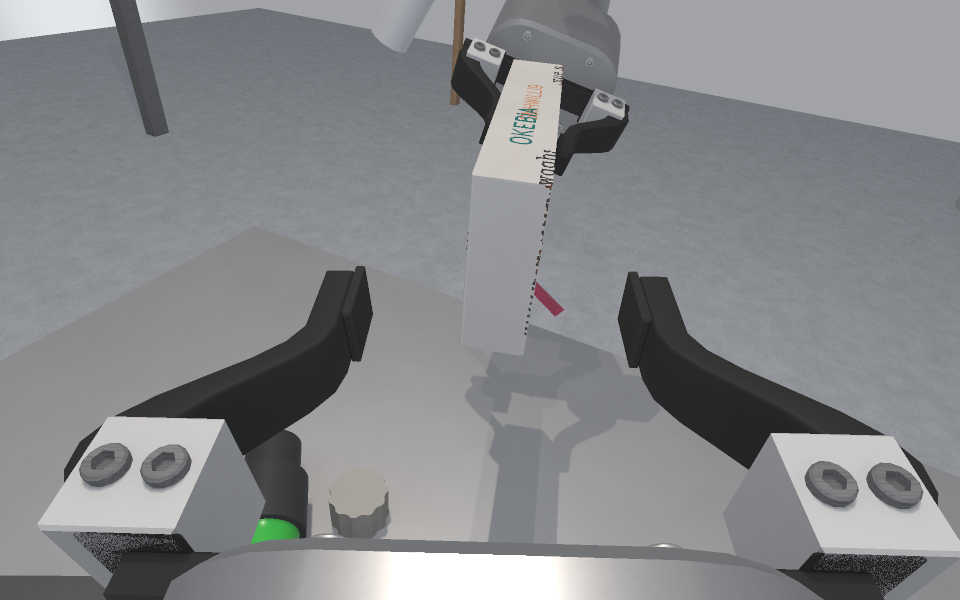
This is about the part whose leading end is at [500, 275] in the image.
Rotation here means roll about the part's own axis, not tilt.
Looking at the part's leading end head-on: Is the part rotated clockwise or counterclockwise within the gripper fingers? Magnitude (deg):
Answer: counterclockwise, 15°
